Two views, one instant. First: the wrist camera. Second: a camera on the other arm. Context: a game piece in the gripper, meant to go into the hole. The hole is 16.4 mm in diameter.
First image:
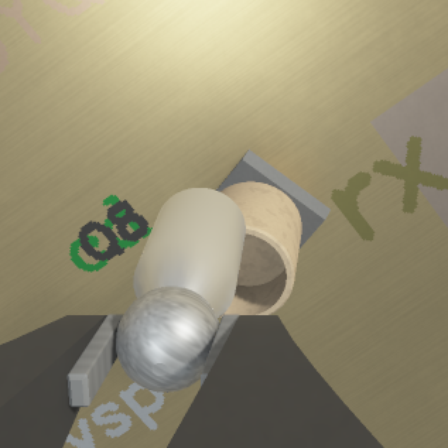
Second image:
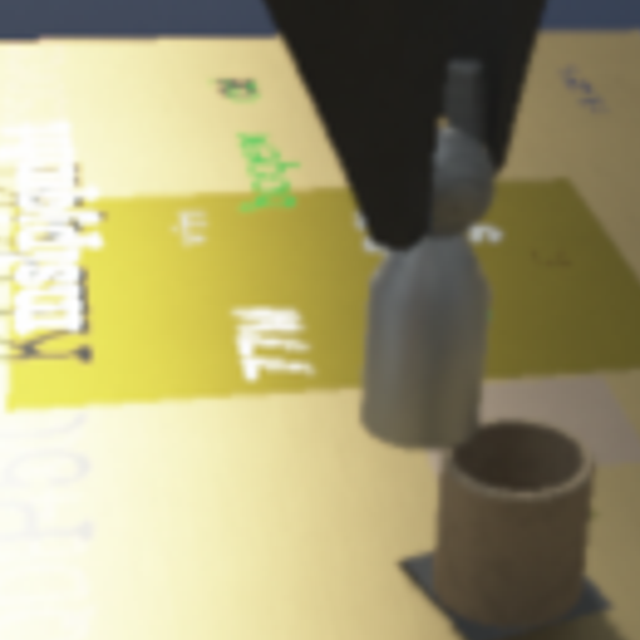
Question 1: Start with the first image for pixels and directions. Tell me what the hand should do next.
Swing the game piece's tail end 3 degrees to the left, pivoting on its leading end. Move the game piece 9 mm to the right and 9 mm away from the viewer. Then guide it straight in.
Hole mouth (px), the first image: (239, 275)
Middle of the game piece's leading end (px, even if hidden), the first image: (201, 226)
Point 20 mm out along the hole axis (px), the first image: (220, 343)
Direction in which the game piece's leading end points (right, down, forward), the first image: [-0.05, -0.31, 0.95]
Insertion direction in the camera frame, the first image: [0.00, -0.31, 0.95]
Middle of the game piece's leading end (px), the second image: (419, 424)
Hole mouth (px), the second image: (518, 455)
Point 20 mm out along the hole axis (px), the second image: (530, 311)
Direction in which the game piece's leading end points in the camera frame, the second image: [-0.12, 0.93, 0.36]
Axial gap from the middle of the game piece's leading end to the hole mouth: 4 mm
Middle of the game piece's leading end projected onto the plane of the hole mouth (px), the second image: (417, 451)
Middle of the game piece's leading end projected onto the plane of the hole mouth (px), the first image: (205, 216)
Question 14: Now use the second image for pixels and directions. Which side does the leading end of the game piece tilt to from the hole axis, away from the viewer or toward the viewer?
Toward
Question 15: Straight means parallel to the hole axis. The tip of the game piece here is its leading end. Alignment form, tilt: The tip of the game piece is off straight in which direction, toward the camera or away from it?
The tip is off straight by 3° toward the camera.
